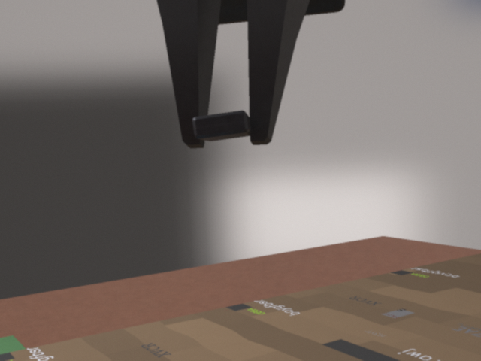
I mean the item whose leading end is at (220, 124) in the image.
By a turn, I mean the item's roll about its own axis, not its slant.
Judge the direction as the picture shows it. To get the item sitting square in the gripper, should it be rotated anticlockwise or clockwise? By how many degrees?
Clockwise, 5°
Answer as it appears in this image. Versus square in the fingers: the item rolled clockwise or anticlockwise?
Anticlockwise
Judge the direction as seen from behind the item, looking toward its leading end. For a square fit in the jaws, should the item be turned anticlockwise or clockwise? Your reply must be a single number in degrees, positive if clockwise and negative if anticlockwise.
-5
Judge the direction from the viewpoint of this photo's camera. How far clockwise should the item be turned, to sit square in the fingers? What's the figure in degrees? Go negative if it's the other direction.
5
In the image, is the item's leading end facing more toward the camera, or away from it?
Toward
